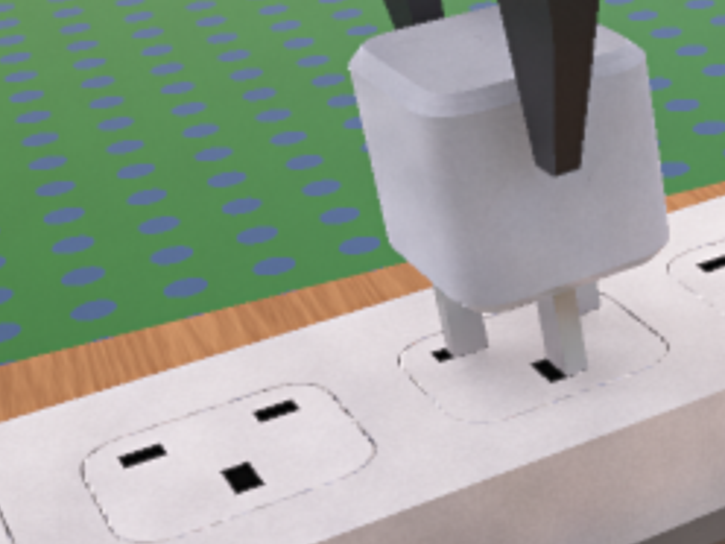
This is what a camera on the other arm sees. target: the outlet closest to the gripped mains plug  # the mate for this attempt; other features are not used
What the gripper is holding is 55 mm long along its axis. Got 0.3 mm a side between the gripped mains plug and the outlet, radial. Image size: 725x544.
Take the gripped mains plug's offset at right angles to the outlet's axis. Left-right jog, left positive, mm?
2.7 mm
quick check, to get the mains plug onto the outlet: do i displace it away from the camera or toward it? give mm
away from the camera, 2.9 mm
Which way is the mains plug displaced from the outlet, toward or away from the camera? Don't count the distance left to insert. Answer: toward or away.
toward
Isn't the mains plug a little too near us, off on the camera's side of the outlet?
Yes
